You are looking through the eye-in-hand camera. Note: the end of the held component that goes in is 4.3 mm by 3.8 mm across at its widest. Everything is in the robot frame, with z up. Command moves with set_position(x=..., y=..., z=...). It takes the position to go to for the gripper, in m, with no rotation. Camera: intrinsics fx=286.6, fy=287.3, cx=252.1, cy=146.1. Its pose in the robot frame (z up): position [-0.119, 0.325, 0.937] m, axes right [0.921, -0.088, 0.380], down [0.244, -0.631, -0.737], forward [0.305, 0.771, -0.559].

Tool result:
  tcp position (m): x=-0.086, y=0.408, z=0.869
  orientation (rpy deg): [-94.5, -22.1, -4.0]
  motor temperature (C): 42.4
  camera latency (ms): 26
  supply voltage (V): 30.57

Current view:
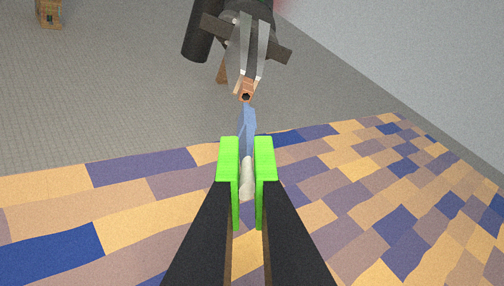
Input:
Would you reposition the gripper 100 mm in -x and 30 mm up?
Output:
set_position(x=-0.186, y=0.408, z=0.899)
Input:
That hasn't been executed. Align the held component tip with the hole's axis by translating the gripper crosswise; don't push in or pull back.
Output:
set_position(x=-0.086, y=0.408, z=0.869)
